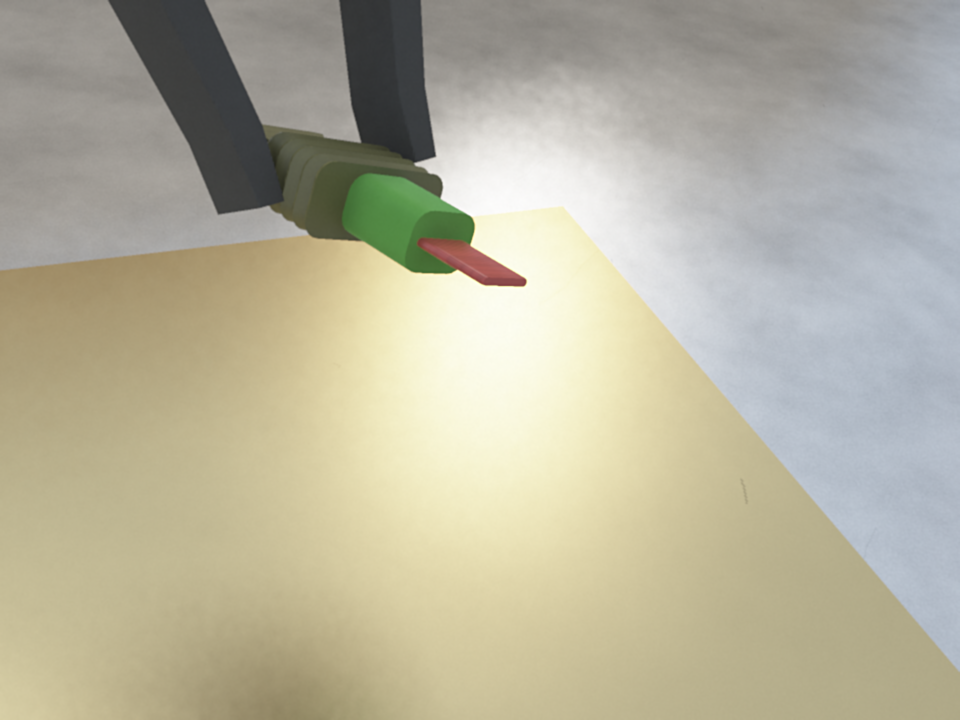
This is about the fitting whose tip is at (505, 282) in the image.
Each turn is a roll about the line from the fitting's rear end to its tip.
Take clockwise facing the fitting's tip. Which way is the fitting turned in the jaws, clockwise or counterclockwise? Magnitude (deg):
19.9 degrees clockwise
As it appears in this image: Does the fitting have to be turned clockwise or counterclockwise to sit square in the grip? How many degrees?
19.9 degrees counterclockwise
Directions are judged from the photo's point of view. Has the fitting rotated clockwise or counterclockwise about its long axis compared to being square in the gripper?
clockwise
